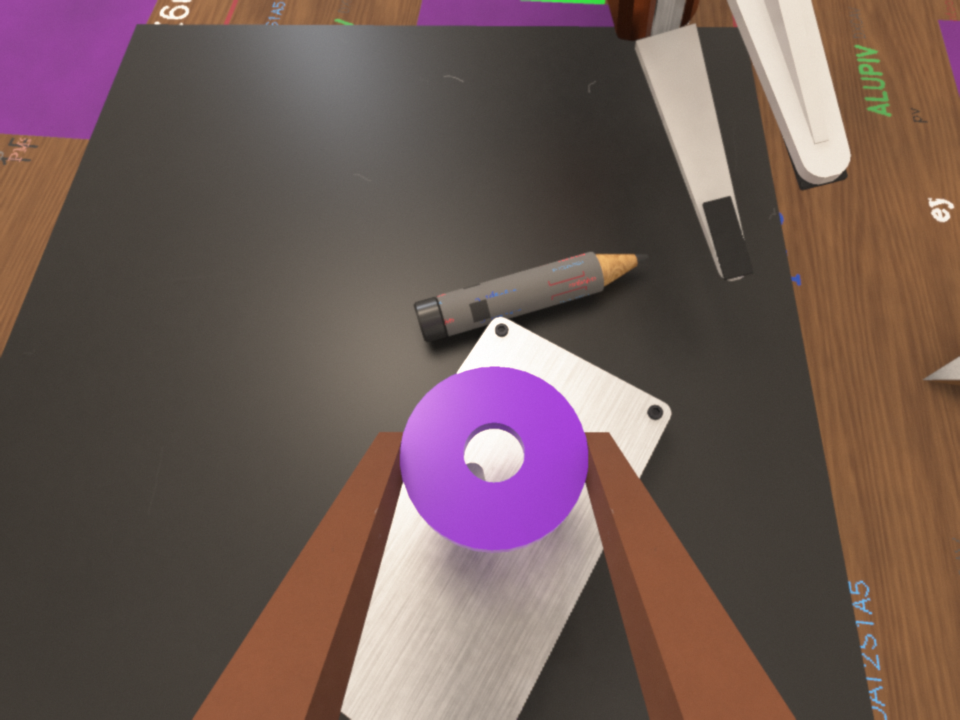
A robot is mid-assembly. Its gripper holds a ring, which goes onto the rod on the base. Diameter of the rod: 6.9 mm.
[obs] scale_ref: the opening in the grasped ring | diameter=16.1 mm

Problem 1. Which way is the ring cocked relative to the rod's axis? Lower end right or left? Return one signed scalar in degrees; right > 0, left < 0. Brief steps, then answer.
Lower end at (494, 457)
10 mm back along its center line: (494, 447)
If it were straight, that would be at (493, 448)
The difference has a component of 1.0 px right
At about 3.91 px/mm, that's 1.0 / 3.91 = 0.3 mm
Its upper end leans asin(0.3 / 10) = 2° that way, so its lower end points left
Final answer: -2
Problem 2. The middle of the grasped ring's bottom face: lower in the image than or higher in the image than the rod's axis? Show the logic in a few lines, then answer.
Lower end at (494, 457), rod at (472, 473)
Gap along the axis ≈ 11.9 mm
Pushed straight on, it lands at (495, 467)
Its miss has a component of 6.6 px up in the image
Scale that way ≈ 3.44 px/mm
Offset = 6.6 / 3.44 = 1.9 mm
Final answer: Higher
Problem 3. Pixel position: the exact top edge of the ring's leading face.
(494, 374)
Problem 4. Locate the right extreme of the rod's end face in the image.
(483, 473)
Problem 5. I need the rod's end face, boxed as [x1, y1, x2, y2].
[460, 462, 483, 485]
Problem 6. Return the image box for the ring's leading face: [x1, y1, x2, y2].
[403, 374, 584, 552]
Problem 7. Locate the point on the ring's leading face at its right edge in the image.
(584, 457)
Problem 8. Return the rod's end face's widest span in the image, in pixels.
24 px
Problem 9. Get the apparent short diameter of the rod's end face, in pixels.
23 px
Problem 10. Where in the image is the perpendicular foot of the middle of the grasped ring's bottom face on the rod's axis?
(469, 464)
